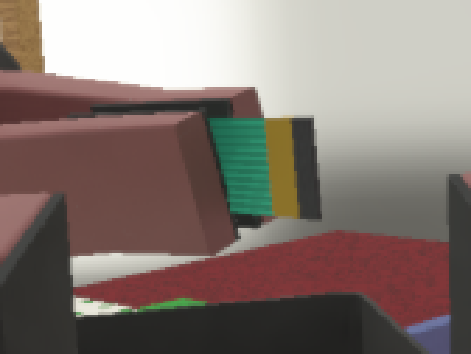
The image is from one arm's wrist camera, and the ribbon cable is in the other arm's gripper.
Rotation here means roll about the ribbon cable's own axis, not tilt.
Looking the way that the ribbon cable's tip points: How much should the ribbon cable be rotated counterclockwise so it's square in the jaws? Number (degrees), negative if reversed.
-13
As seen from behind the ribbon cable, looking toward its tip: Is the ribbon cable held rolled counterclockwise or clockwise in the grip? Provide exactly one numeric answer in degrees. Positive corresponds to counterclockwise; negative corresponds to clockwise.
13
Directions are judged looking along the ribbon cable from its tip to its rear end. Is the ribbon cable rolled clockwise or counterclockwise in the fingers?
clockwise
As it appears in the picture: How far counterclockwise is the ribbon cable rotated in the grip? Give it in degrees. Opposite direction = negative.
-13
